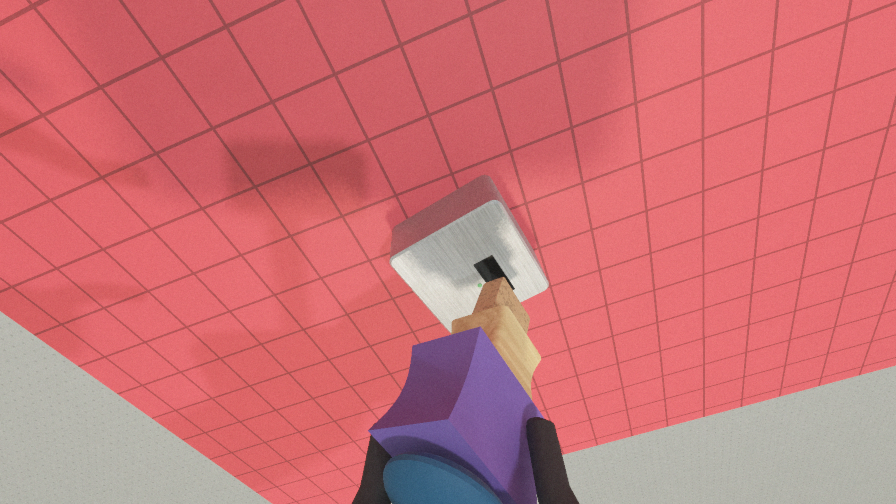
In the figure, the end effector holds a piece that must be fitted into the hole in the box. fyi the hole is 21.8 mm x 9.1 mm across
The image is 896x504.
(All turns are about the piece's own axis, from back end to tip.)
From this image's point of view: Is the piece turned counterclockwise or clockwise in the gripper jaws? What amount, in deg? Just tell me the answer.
Counterclockwise, 32.0 deg

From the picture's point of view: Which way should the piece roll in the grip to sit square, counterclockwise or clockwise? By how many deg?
Clockwise, 32.0 deg
